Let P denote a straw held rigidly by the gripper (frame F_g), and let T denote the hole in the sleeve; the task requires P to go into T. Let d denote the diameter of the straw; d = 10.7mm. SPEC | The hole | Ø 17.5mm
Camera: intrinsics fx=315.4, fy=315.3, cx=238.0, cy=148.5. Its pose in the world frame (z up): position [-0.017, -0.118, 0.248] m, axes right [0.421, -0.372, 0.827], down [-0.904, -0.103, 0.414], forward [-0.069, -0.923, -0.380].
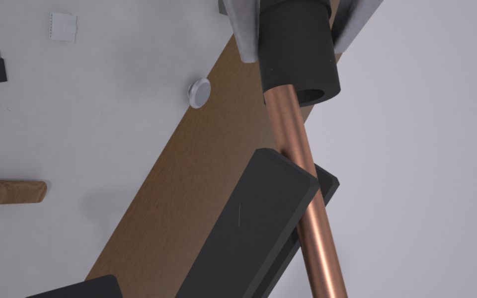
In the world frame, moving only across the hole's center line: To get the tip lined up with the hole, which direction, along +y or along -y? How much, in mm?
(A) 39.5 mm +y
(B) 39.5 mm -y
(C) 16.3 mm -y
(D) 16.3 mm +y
C
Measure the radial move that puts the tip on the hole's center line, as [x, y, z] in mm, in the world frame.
[2.7, -16.3, 4.0]
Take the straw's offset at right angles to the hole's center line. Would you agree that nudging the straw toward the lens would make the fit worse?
Yes
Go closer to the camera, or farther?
Farther.
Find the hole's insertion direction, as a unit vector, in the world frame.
[0.83, 0.00, -0.56]
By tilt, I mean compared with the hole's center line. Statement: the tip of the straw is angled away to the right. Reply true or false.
false
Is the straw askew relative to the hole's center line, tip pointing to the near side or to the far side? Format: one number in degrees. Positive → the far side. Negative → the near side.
-3.6
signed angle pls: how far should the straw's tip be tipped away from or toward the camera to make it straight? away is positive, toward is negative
+3.6°
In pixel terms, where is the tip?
(278, 90)
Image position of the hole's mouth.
(301, 97)
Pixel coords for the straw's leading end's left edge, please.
(263, 94)
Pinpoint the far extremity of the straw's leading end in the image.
(279, 94)
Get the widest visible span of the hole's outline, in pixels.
46 px
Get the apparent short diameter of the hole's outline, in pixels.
13 px
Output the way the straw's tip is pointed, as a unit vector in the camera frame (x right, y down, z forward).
[-0.22, -0.97, 0.11]
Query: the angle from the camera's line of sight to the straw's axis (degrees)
75.1 degrees
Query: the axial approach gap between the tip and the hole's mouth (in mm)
0.8 mm
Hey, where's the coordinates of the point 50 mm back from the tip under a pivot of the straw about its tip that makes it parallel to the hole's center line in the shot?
(299, 240)
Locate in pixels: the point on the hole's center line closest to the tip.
(301, 99)
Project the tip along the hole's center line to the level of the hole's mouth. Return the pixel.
(278, 88)
